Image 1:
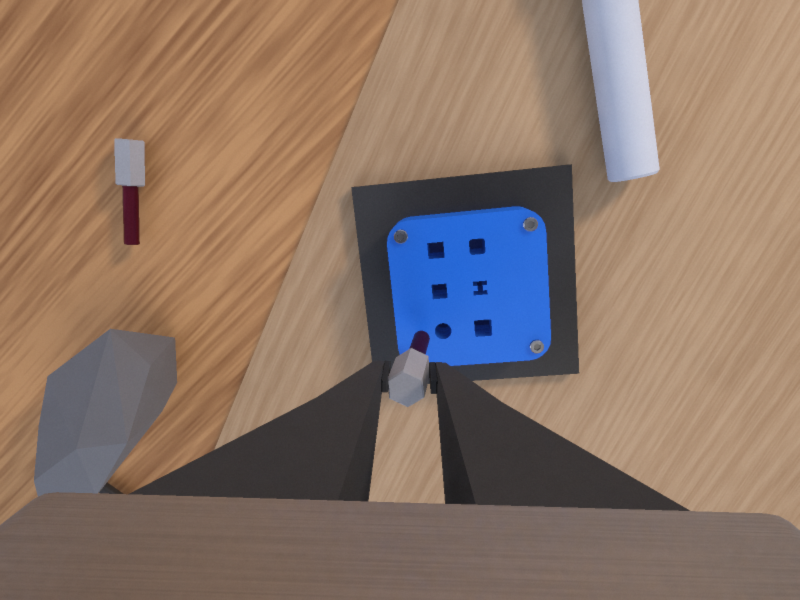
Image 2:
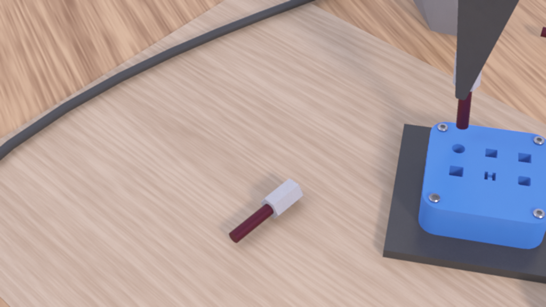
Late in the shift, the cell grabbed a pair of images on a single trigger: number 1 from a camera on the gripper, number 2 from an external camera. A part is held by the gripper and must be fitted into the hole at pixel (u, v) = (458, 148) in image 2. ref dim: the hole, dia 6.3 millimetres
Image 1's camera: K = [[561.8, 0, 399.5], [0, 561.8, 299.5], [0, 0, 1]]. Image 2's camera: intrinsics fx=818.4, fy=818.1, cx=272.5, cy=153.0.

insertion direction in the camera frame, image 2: [0.02, 0.70, 0.72]
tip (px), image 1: x=421, y=338
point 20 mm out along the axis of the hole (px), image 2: x=464, y=118
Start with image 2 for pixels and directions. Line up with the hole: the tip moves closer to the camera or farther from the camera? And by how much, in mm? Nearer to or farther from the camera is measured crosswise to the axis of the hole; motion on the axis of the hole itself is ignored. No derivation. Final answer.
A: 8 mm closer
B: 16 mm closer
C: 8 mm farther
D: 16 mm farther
A
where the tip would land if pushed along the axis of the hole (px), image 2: x=459, y=137
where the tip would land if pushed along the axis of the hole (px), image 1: x=422, y=332
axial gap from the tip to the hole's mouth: 8 mm
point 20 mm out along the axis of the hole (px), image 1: x=442, y=347
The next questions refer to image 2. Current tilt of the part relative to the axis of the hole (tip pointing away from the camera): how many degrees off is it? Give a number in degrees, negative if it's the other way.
-4.4
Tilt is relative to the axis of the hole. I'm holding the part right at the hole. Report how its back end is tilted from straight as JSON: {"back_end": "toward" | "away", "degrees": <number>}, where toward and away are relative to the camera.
{"back_end": "away", "degrees": 4.4}
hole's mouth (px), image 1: x=443, y=331
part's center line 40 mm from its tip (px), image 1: x=406, y=386
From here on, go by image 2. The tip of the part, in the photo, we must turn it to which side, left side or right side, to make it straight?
left
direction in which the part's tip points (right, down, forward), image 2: [0.07, 0.76, 0.65]
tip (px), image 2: x=462, y=125
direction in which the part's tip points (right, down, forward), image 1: [0.15, -0.30, 0.94]
